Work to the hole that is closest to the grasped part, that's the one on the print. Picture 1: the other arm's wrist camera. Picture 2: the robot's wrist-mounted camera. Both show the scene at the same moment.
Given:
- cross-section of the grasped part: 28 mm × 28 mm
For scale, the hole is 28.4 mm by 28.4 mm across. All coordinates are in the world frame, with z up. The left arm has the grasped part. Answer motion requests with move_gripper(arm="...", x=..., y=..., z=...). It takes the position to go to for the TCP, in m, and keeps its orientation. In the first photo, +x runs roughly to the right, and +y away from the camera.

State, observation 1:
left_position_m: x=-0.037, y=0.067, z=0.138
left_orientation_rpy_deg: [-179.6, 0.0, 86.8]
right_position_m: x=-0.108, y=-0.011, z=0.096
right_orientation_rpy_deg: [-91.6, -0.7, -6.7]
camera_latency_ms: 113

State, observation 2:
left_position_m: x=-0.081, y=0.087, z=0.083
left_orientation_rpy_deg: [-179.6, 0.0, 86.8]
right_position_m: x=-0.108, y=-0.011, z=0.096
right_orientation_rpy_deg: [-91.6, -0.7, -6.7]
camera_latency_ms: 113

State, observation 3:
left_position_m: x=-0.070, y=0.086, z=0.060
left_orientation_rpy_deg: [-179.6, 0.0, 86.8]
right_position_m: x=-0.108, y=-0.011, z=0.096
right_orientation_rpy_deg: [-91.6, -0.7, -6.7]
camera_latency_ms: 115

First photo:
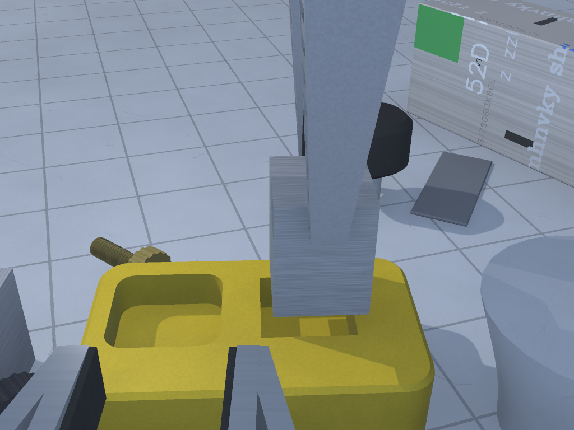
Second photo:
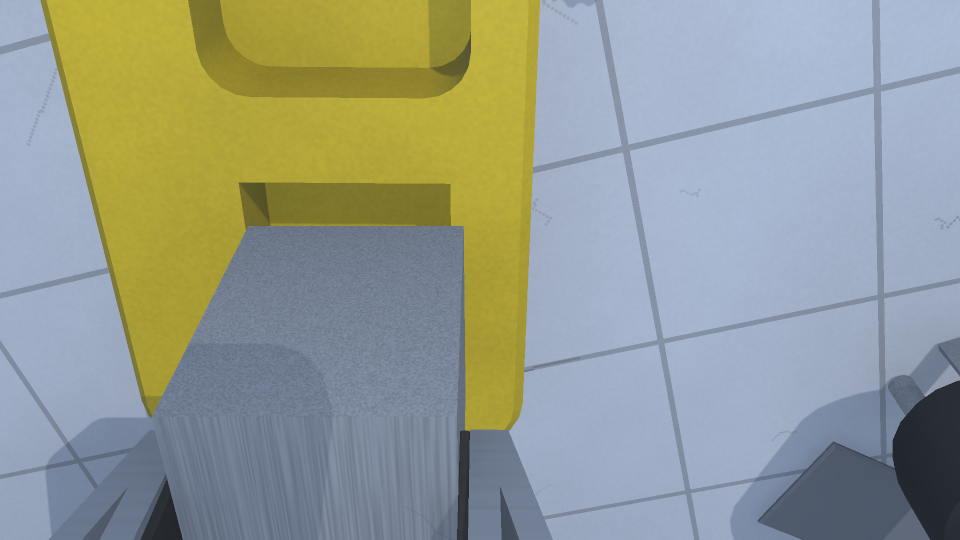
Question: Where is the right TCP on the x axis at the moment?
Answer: -0.108 m
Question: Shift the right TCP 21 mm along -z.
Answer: move_gripper(arm="right", x=-0.108, y=-0.011, z=0.075)
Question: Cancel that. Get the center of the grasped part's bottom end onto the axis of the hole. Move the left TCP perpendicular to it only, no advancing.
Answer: move_gripper(arm="left", x=-0.073, y=0.084, z=0.060)
